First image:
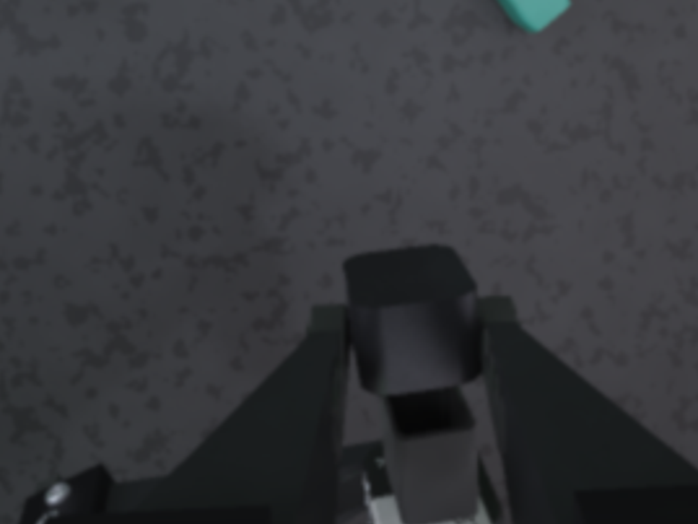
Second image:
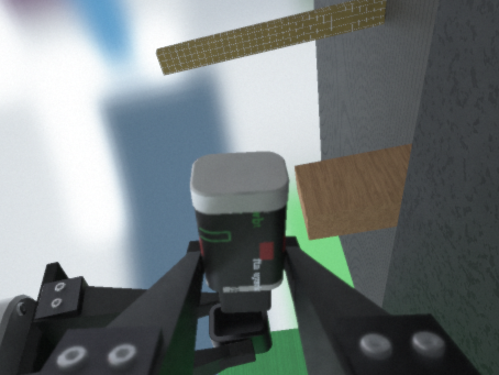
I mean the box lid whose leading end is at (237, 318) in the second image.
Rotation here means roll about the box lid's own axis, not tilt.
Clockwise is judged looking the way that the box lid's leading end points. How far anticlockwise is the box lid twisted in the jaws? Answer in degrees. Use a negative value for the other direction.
7.2
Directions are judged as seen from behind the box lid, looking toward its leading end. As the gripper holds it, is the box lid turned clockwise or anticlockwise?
Anticlockwise
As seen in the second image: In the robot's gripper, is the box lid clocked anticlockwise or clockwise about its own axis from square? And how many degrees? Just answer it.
Clockwise, 7.2 degrees
